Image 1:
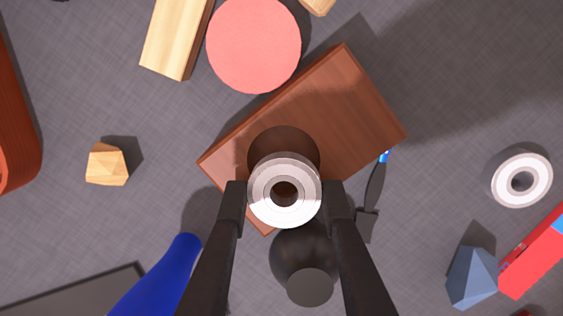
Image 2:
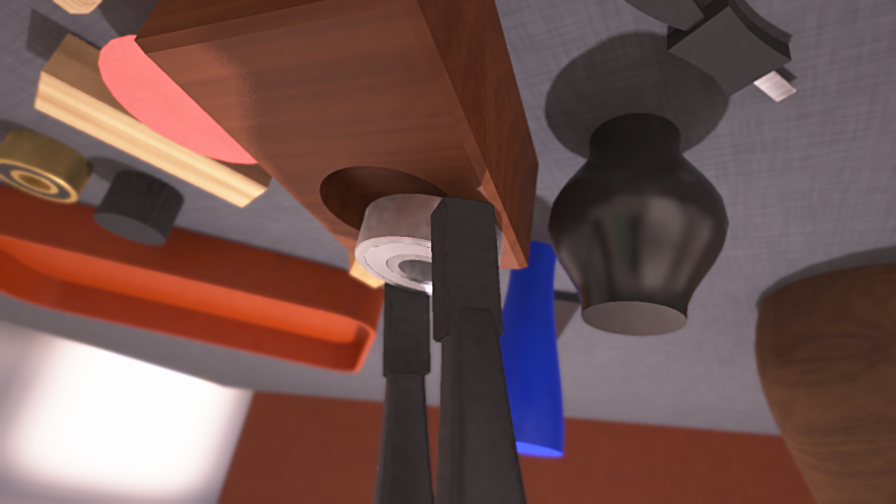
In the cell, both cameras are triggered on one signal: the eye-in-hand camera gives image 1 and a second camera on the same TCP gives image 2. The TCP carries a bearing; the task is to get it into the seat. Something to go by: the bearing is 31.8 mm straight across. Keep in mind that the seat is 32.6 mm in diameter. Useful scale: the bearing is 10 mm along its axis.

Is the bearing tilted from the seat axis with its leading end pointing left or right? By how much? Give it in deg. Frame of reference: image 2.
Right, 0.8°

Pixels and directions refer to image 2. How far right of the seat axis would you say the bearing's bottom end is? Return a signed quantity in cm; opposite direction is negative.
1.05

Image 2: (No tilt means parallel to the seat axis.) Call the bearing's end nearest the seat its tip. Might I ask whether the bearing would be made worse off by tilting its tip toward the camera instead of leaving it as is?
Yes

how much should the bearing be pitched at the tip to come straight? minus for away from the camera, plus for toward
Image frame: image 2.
-2.1°

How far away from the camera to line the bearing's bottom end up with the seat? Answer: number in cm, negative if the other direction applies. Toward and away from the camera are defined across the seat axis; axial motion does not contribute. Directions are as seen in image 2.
-0.11

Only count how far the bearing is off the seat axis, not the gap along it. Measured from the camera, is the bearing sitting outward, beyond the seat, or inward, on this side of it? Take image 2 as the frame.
Outward
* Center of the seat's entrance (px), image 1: (283, 161)
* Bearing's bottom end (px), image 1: (285, 185)
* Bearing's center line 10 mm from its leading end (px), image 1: (284, 194)
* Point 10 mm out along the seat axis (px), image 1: (283, 168)
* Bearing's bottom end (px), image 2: (433, 231)
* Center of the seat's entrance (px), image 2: (391, 209)
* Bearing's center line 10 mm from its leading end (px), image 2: (424, 271)
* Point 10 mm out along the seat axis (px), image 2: (381, 248)
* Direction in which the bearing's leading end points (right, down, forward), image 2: [0.19, -0.90, 0.40]
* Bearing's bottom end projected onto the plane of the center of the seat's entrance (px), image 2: (435, 222)
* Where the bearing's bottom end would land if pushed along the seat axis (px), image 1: (285, 183)

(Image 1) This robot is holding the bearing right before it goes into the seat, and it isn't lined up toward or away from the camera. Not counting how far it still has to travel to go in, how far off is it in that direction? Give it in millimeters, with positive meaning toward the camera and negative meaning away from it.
-10.6 mm

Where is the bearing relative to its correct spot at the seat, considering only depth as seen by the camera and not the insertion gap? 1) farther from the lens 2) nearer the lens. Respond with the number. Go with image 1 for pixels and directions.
1
